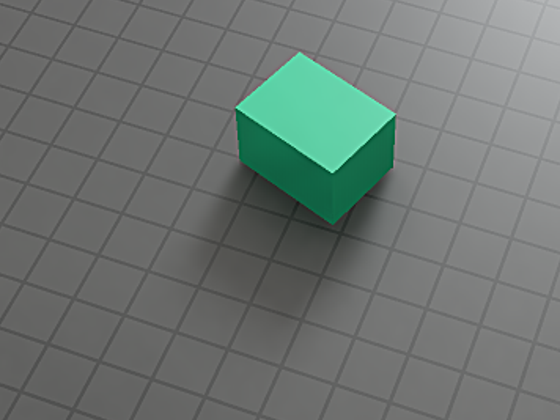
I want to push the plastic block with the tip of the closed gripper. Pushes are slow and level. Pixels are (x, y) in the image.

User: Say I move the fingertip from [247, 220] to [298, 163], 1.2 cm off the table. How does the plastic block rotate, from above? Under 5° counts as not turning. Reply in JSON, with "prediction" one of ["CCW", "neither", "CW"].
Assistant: {"prediction": "neither"}
